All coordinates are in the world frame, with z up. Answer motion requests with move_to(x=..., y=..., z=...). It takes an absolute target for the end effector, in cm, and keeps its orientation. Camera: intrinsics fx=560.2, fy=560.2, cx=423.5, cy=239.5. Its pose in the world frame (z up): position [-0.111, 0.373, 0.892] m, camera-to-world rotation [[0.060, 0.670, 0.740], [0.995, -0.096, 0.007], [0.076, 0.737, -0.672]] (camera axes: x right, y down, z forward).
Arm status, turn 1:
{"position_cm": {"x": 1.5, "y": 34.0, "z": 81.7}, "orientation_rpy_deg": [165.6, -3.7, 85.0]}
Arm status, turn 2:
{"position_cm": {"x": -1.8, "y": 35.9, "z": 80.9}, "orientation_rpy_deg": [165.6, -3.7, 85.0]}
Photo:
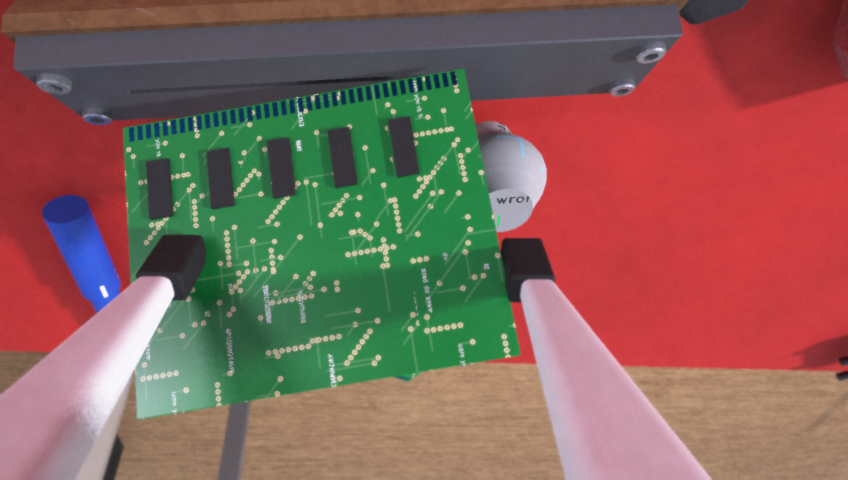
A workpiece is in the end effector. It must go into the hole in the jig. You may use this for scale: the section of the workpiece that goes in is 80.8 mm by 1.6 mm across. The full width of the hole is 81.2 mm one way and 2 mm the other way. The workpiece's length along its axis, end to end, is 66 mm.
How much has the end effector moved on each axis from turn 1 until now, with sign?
{"x": -3.3, "y": 1.9, "z": -0.8}
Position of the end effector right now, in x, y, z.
{"x": -1.8, "y": 35.9, "z": 80.9}
